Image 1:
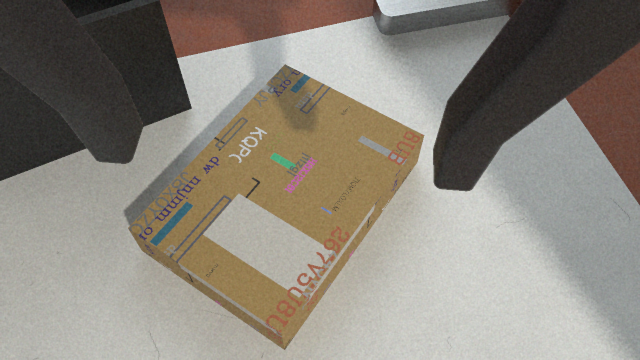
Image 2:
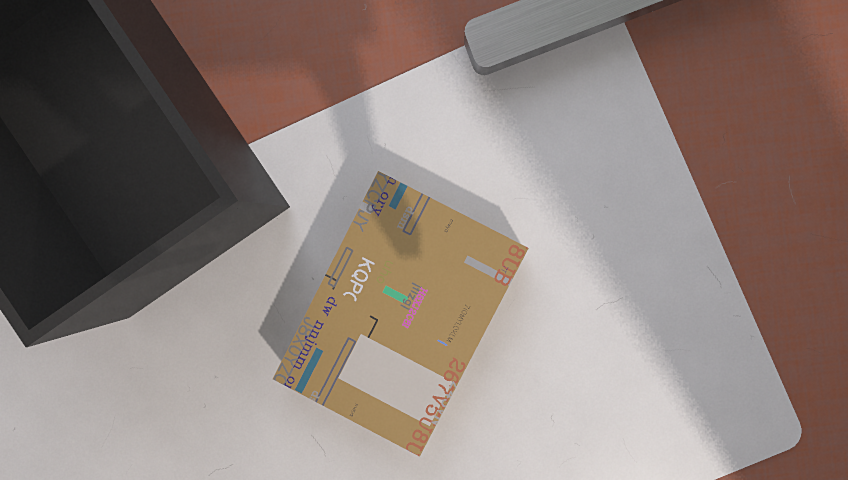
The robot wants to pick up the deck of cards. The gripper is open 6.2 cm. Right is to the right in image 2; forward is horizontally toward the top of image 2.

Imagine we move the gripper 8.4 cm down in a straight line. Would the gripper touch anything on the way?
Yes
